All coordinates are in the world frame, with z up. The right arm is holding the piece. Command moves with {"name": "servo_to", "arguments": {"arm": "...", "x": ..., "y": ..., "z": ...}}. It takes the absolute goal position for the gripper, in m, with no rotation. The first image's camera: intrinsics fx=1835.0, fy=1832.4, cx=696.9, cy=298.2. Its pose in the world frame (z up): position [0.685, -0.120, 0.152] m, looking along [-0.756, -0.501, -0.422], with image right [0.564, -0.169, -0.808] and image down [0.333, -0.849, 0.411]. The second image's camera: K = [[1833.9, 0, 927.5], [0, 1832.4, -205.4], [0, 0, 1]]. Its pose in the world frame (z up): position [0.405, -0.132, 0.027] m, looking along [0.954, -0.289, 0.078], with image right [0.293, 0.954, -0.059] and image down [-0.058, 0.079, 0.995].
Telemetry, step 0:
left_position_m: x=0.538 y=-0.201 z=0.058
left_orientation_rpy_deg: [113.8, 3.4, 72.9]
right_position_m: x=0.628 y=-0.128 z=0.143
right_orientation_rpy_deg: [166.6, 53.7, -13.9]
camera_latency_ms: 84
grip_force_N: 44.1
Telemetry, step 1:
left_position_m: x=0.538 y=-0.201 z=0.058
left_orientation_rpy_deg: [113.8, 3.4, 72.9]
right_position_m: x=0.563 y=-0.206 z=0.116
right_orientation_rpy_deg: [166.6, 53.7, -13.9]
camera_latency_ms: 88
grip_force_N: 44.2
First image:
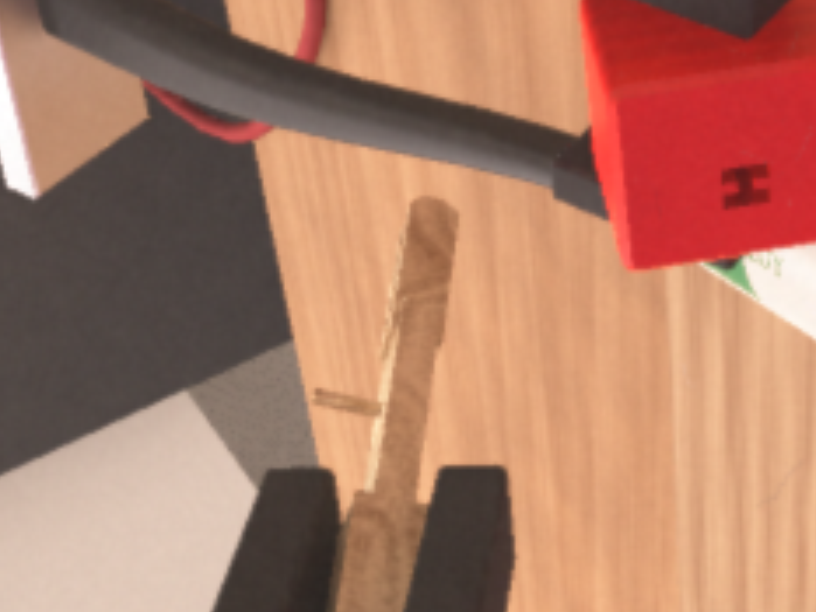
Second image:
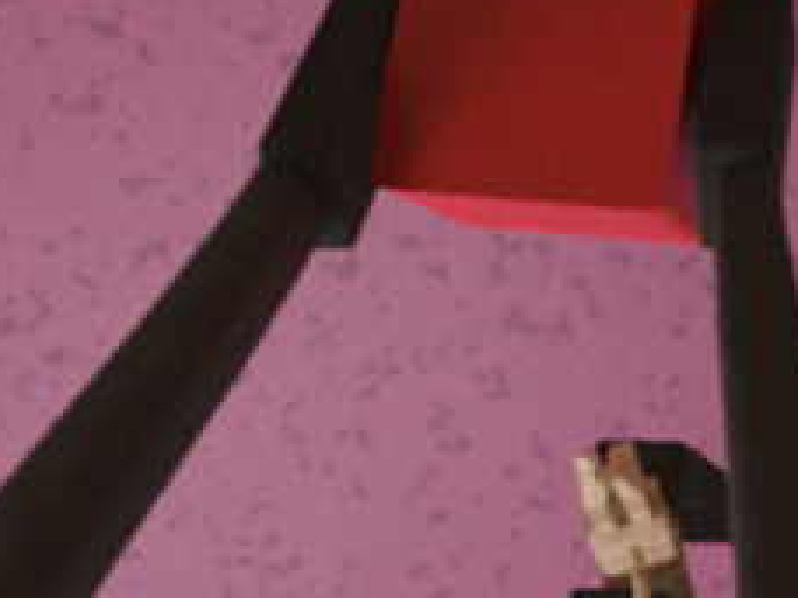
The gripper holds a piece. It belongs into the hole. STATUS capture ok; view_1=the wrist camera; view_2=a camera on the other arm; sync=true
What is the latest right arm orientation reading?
[166.6, 53.7, -13.9]
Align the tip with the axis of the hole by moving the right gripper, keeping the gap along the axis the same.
{"name": "servo_to", "arguments": {"arm": "right", "x": 0.575, "y": -0.215, "z": 0.088}}
